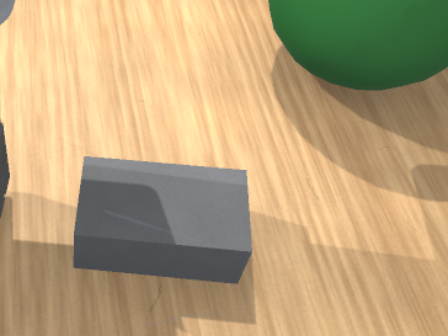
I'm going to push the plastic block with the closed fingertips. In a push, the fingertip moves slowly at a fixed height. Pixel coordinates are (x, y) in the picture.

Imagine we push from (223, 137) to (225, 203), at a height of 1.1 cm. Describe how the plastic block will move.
It slides, and turns clockwise by about 25° (seen from above).
